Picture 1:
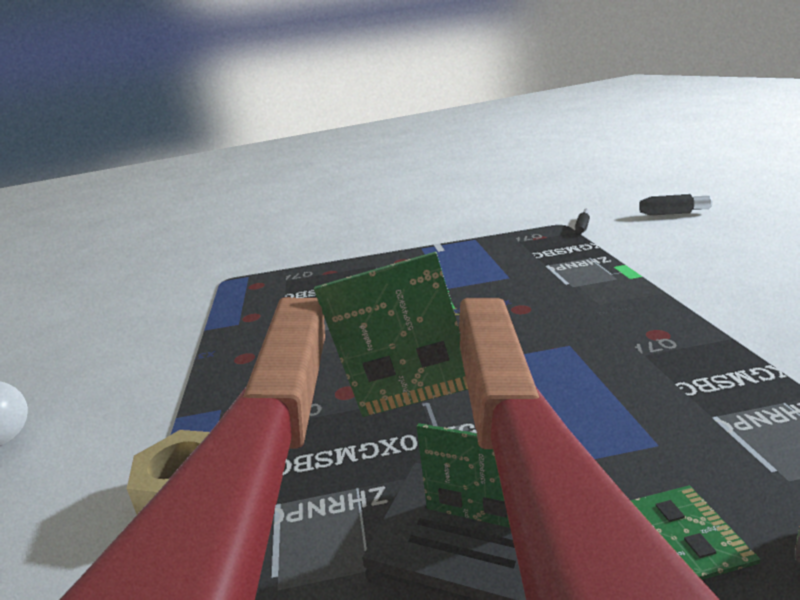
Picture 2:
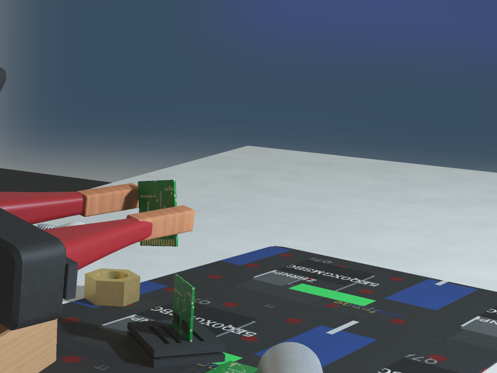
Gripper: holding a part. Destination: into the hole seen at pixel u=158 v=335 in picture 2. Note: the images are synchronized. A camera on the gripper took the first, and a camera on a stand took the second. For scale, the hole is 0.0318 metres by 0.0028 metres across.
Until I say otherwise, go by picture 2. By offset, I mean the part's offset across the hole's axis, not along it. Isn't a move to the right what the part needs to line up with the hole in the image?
Yes
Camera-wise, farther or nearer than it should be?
Farther
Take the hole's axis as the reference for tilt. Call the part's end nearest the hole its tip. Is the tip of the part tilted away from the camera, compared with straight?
No
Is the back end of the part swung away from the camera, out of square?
Yes
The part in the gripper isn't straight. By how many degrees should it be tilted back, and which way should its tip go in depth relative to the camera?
10°, tip away from the camera
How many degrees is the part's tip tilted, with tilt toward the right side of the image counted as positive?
5°
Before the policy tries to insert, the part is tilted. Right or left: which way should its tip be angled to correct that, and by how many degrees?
Left, 5 degrees
